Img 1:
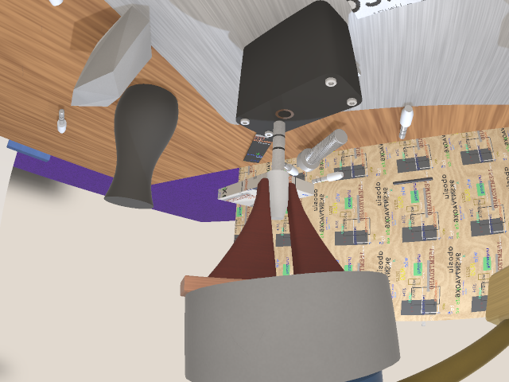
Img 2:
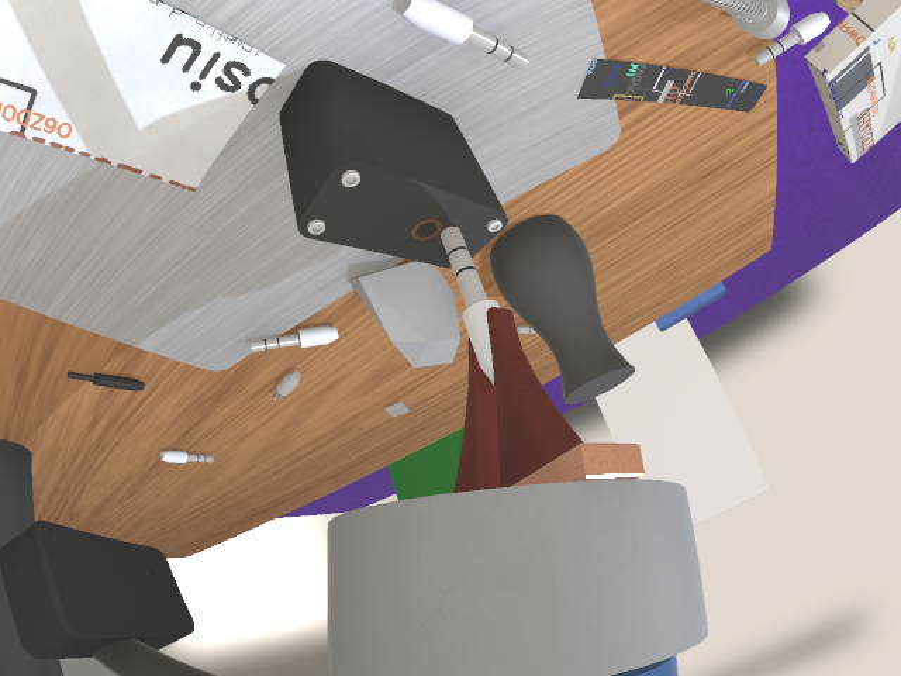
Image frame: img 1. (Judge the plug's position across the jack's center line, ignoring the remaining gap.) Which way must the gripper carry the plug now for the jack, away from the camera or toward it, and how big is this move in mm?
Toward the camera, 6.6 mm.

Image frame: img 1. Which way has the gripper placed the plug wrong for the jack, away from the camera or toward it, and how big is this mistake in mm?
Away from the camera, 6.6 mm.

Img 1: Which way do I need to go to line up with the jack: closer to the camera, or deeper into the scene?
Closer to the camera.

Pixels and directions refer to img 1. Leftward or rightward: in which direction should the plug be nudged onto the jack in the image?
Rightward

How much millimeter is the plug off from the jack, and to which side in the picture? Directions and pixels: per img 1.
2.7 mm to the left
